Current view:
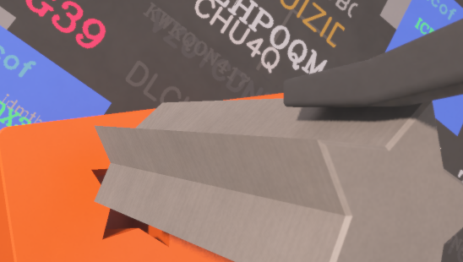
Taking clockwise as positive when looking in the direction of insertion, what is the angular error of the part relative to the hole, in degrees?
7°
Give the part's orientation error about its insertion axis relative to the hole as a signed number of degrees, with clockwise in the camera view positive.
7°
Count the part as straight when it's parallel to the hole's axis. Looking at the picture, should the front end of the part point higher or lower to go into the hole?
lower
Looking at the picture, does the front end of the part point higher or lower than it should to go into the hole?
higher
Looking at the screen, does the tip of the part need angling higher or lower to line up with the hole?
Lower
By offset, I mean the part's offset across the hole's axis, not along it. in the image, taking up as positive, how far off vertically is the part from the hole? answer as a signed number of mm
+10.9 mm
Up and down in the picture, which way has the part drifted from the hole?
Up
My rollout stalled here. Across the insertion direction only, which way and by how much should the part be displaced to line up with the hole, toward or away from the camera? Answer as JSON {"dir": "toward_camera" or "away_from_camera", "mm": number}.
{"dir": "away_from_camera", "mm": 6.9}
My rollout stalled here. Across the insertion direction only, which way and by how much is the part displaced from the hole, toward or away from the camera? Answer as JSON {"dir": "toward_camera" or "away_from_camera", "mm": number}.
{"dir": "toward_camera", "mm": 6.9}
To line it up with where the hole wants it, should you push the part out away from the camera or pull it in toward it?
Push out
